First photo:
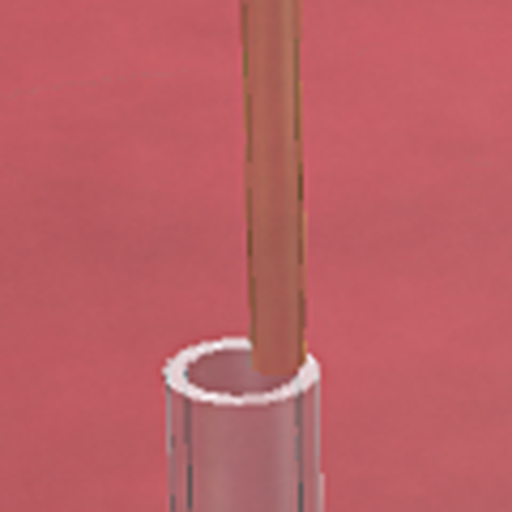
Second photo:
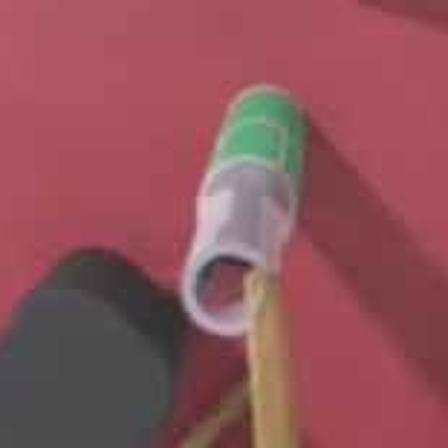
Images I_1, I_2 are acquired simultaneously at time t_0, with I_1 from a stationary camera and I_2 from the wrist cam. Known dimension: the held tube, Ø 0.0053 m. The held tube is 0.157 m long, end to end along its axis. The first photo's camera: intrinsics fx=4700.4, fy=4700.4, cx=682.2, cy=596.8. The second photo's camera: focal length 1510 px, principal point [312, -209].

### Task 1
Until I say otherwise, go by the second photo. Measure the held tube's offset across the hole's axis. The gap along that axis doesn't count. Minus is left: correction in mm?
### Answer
-5 mm

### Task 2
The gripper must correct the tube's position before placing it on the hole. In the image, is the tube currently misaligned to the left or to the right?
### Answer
To the right

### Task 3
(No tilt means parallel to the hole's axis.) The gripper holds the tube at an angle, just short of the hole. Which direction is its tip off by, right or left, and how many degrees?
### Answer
Left, 5 degrees

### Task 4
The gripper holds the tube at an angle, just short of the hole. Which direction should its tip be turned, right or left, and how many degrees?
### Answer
Right, 5 degrees

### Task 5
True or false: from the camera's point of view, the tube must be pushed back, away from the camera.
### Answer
True
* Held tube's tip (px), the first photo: [278, 361]
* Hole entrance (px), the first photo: [241, 371]
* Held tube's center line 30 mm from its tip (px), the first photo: [272, 72]
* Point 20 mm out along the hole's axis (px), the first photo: [236, 174]
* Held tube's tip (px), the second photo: [261, 284]
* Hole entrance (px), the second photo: [228, 288]
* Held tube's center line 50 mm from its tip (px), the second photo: [277, 434]
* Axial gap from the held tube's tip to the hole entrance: 3 mm
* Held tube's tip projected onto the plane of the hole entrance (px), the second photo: [263, 277]
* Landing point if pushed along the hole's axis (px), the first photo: [278, 390]

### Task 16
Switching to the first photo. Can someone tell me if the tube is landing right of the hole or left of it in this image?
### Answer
It's landing right of it.

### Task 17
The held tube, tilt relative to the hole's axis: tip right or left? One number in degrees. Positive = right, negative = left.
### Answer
0
